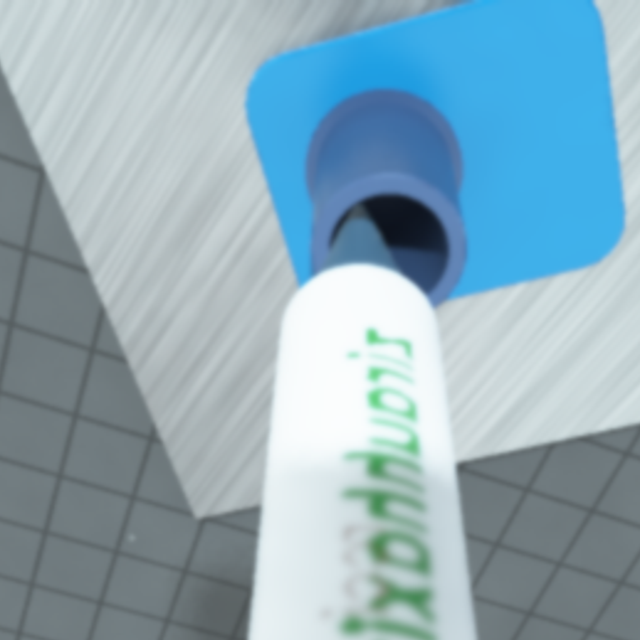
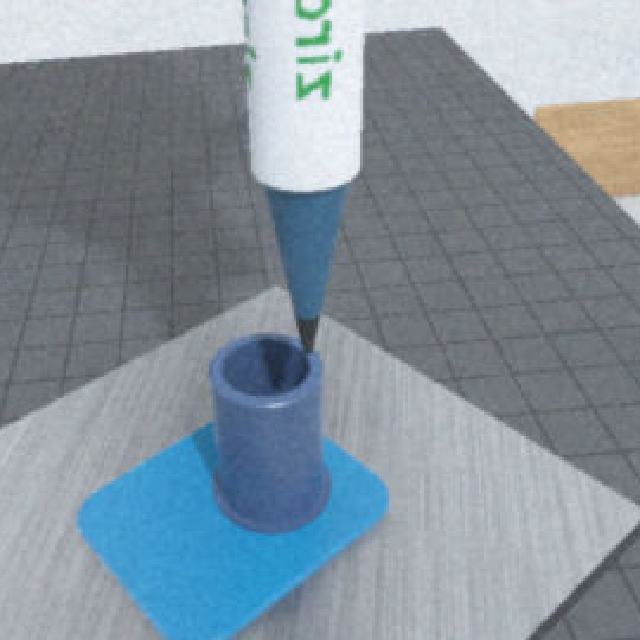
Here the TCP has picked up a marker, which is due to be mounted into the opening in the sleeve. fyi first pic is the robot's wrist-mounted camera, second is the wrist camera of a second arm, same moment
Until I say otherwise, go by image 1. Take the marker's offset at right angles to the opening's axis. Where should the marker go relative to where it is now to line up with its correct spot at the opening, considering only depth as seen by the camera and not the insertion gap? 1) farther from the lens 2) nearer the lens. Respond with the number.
1
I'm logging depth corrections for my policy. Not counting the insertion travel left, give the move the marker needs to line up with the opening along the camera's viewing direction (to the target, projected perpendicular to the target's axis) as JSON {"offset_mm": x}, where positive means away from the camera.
{"offset_mm": 10.7}
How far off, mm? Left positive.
4.3 mm
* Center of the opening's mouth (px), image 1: (389, 252)
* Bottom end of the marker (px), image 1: (358, 210)
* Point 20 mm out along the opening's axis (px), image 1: (392, 308)
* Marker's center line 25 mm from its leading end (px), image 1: (359, 283)
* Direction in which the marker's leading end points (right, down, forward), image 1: [-0.02, -0.63, 0.78]
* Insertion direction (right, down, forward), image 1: [-0.02, -0.63, 0.78]
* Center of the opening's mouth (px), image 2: (265, 366)
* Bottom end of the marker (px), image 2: (308, 351)
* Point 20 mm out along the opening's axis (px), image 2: (261, 290)
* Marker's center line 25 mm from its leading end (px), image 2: (306, 245)
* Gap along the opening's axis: 9.8 mm
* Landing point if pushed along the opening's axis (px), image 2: (308, 388)
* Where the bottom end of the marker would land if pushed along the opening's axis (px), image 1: (358, 186)
